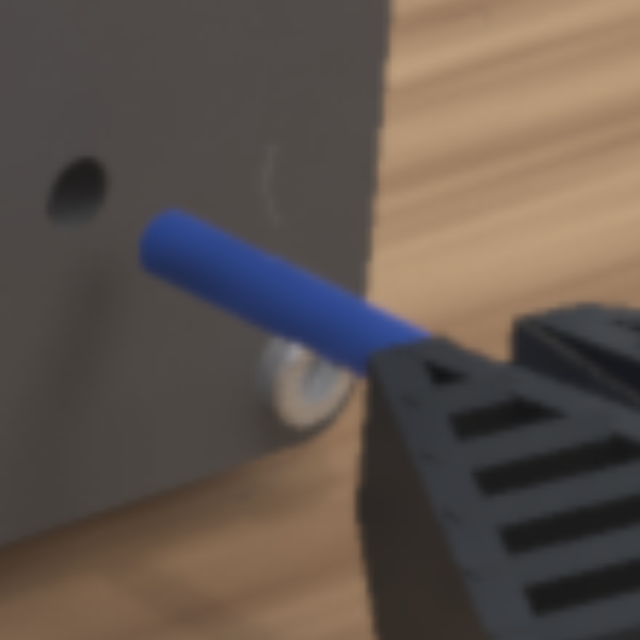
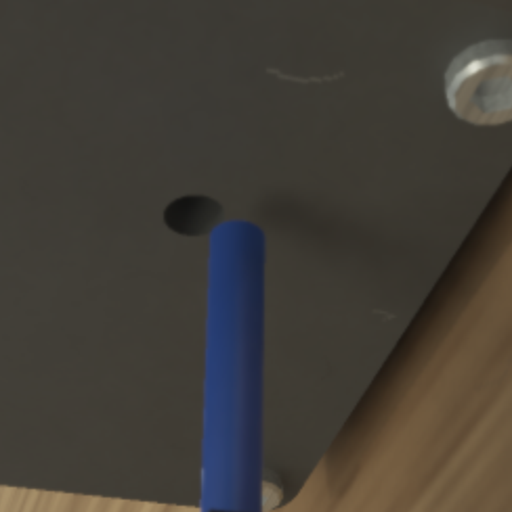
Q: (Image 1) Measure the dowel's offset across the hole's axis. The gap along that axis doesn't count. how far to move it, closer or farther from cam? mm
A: closer, 4 mm
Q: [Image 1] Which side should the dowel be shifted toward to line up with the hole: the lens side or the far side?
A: the lens side
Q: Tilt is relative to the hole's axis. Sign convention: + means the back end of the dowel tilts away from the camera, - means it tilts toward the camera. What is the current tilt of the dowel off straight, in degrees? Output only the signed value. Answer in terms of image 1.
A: -5
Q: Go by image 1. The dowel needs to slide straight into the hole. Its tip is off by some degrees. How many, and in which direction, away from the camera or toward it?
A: 5 degrees, away from the camera.
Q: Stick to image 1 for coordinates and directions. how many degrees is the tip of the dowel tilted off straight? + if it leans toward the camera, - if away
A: -5°
